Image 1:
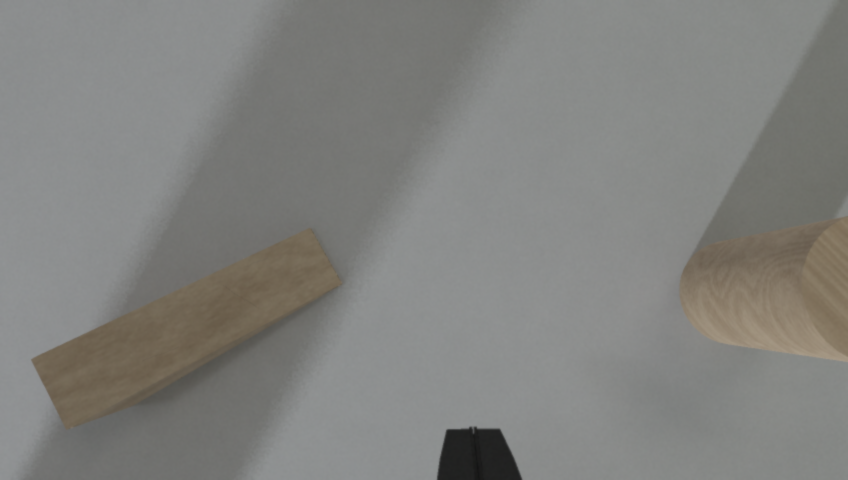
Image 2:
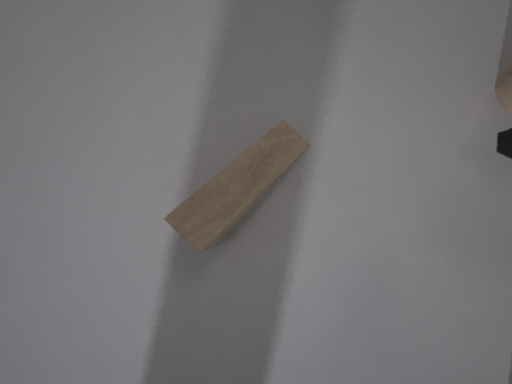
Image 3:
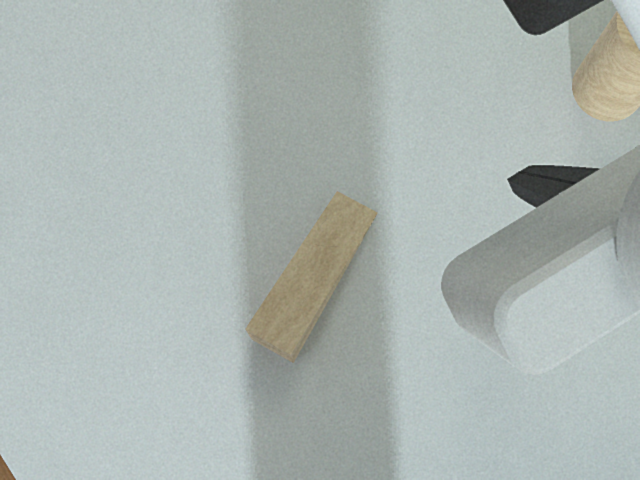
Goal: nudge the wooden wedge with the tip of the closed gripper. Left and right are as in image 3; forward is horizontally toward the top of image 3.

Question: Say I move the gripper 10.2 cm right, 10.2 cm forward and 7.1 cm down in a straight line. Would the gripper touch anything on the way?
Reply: Yes.
